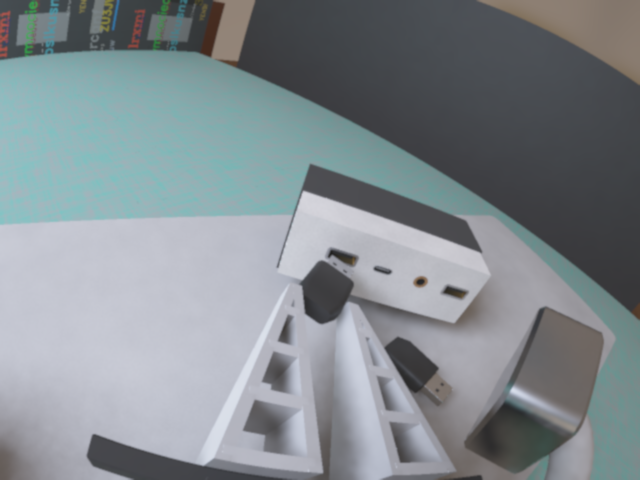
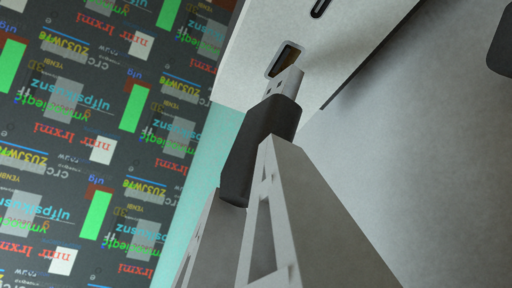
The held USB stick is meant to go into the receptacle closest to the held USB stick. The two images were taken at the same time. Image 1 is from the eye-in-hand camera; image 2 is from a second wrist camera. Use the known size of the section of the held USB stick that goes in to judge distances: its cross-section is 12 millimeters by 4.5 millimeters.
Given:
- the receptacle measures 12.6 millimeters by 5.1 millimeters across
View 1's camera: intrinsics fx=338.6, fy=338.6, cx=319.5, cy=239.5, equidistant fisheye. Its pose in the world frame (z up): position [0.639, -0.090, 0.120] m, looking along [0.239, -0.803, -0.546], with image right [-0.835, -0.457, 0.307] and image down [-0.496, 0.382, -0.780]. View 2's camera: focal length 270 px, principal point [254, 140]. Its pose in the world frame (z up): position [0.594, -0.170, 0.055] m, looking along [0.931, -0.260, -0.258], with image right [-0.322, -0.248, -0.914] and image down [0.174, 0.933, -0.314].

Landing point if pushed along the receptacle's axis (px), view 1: [341, 259]
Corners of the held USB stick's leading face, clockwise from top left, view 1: [332, 254], [354, 270], [348, 277], [326, 262]
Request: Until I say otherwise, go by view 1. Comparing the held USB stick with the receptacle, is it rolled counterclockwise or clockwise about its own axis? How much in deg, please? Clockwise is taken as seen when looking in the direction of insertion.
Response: Clockwise, 10.5 degrees
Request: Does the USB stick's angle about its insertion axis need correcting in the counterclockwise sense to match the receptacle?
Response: Yes.
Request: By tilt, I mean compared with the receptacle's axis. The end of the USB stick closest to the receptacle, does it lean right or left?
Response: It leans right.
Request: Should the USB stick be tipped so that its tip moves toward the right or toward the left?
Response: Its tip should move toward the left.
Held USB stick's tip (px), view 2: [286, 76]
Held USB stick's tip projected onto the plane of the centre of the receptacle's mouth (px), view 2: [286, 65]
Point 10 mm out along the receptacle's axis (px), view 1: [341, 271]
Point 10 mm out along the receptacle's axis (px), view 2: [282, 86]
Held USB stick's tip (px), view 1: [340, 266]
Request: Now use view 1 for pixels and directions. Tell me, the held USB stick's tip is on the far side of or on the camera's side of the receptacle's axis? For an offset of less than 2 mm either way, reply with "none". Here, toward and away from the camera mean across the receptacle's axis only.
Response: none
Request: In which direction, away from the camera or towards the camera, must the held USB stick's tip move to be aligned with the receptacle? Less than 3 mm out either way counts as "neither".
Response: neither
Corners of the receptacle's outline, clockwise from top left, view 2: [286, 43], [302, 50], [281, 81], [267, 75]
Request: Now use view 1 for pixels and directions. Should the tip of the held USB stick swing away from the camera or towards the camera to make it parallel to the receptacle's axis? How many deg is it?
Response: Towards, 13.0 degrees
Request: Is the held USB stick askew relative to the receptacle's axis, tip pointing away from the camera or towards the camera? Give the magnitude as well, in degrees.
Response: Away, 13.0 degrees
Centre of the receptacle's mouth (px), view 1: [341, 257]
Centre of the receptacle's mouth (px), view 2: [283, 63]
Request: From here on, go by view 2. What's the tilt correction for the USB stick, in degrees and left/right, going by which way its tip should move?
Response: 14.5° left
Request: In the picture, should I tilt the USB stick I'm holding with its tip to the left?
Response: Yes
